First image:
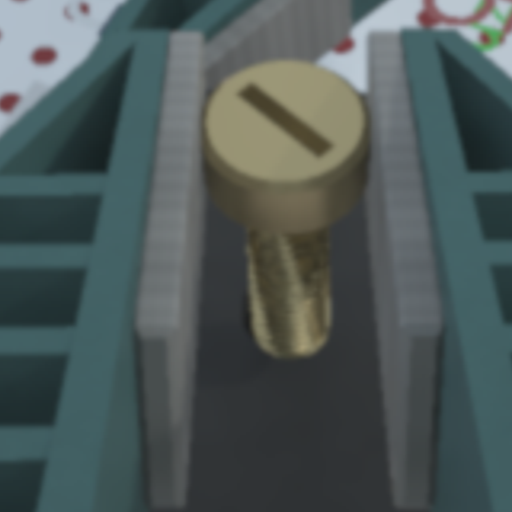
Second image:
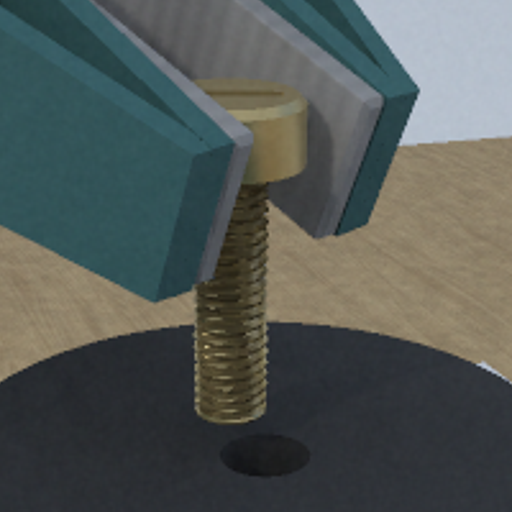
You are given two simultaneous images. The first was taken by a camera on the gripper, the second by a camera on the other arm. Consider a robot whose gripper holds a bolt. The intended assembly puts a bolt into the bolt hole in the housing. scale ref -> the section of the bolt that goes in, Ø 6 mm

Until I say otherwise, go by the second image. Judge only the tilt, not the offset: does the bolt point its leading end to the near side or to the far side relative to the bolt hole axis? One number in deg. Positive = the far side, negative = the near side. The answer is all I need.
-1.1
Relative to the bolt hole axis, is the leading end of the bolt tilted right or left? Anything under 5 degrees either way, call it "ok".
ok
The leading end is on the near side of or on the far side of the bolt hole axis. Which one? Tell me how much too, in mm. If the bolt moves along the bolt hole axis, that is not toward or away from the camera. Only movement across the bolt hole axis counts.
Far side, 2.3 mm
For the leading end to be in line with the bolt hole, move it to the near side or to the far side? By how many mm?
Near side, 2.3 mm
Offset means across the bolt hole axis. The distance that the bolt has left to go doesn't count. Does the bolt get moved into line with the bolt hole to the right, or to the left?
right
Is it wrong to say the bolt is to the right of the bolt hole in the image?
Yes
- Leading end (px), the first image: (291, 327)
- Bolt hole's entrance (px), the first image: (286, 309)
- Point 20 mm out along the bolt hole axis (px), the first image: (286, 151)
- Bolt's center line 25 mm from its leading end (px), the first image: (284, 119)
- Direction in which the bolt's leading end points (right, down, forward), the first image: [0.04, 0.59, 0.81]
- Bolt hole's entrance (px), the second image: (265, 454)
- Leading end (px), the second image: (230, 410)
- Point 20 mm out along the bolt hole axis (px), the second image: (266, 214)
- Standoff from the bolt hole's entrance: 2.9 mm
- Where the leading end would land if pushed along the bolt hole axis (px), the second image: (231, 442)
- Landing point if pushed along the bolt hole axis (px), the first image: (291, 347)
